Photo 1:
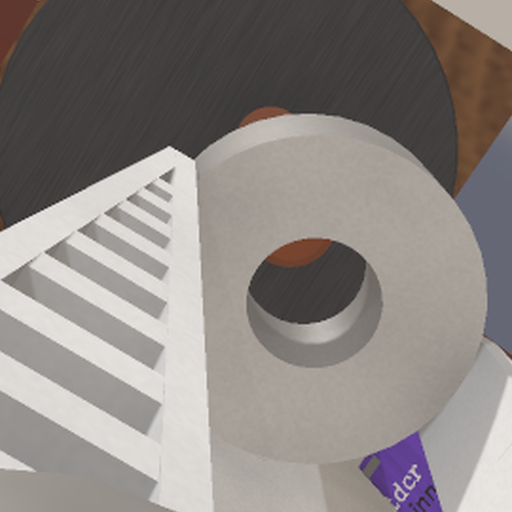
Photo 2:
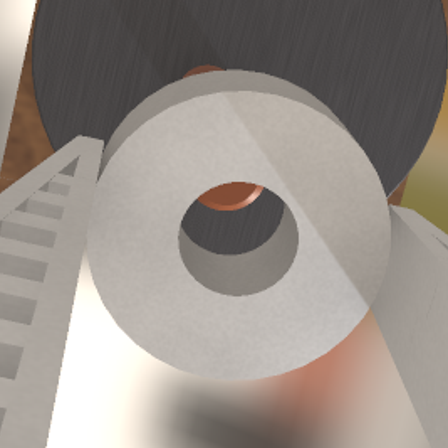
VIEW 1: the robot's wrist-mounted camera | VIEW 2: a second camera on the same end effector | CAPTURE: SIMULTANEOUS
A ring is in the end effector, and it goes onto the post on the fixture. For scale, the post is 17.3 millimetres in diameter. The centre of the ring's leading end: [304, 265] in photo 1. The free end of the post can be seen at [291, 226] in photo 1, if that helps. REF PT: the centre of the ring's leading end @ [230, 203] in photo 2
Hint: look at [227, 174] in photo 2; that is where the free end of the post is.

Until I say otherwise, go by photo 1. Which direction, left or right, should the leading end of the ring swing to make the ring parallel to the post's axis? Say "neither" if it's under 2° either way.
neither
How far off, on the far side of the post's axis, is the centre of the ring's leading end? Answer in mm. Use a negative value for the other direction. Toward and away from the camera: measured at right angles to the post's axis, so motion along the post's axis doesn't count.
+1
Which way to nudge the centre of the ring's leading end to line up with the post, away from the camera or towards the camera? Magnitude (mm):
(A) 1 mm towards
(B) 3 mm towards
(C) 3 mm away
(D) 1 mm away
A
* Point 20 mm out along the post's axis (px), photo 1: [302, 269]
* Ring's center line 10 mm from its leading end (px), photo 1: [310, 290]
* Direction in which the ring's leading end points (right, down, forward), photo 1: [0.01, -0.13, 0.99]
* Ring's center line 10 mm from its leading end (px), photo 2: [235, 227]
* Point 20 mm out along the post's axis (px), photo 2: [237, 215]
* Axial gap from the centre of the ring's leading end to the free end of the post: 16 mm
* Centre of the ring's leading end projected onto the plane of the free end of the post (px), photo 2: [222, 172]
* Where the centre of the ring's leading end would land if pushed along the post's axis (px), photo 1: [295, 230]
